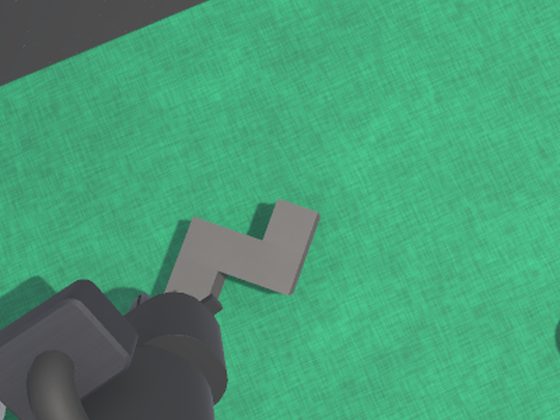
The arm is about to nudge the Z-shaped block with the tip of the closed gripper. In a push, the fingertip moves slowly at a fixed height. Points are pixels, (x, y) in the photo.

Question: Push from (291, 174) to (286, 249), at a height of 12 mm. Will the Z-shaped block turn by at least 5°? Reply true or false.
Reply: true

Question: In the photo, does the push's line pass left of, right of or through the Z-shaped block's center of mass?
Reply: Right of it

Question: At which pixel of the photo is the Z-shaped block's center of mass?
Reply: (244, 256)

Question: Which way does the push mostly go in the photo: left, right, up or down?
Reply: down
